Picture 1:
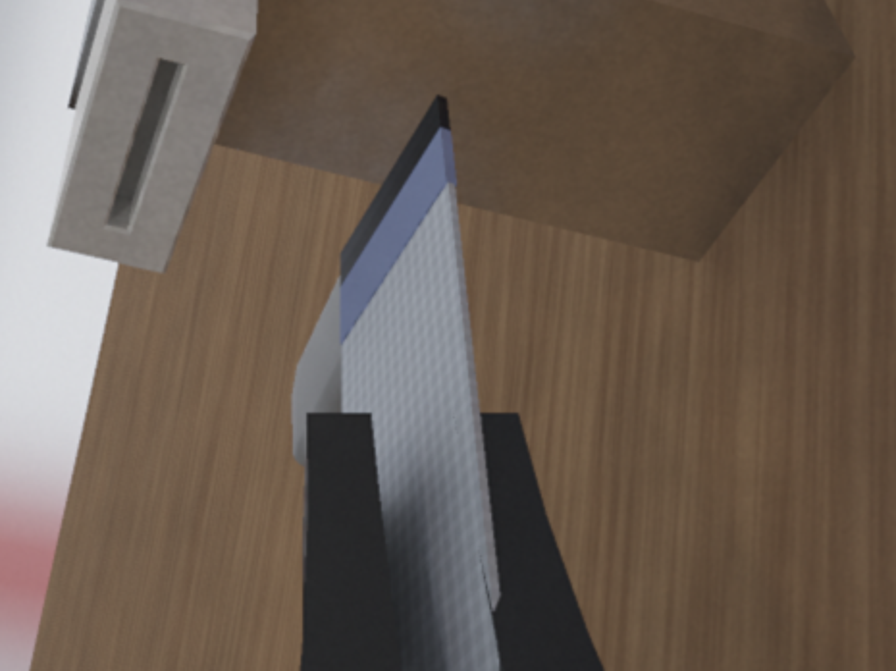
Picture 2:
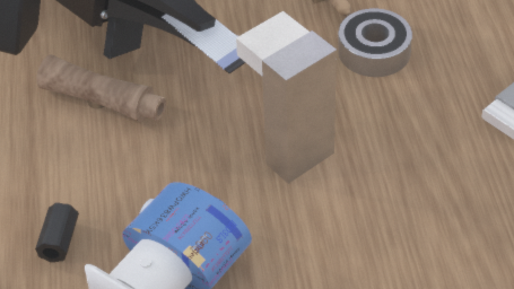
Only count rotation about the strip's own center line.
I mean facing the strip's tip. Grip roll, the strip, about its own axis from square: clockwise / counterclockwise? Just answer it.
Counterclockwise
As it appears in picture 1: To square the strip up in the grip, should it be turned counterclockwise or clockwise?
Counterclockwise
